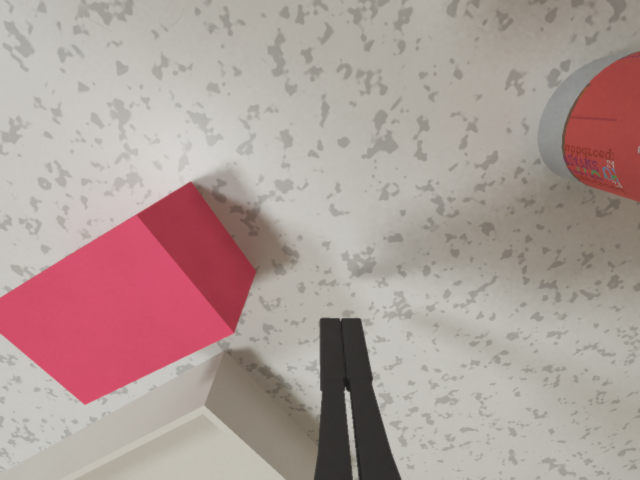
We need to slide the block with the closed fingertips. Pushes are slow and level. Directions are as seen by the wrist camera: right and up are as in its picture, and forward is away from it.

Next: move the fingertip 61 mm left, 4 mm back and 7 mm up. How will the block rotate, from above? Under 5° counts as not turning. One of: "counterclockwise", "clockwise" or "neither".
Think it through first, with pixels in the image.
The push goes from [340, 324] to [186, 308].
In the image, it goes mostly left.
The center of mass is at [140, 288]. Projected to the push's height, it's at [125, 304].
The push's line passes through the center of mass.
Pushing left, through the center of mass, slides it with almost no turn.
Answer: neither

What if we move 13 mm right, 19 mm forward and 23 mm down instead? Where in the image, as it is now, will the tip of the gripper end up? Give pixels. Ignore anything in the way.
[365, 363]

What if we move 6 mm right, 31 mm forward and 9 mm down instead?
[348, 326]

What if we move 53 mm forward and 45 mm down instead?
[334, 378]

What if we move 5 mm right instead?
[352, 324]

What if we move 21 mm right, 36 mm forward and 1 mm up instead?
[377, 304]

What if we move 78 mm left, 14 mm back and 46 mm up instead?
[129, 207]
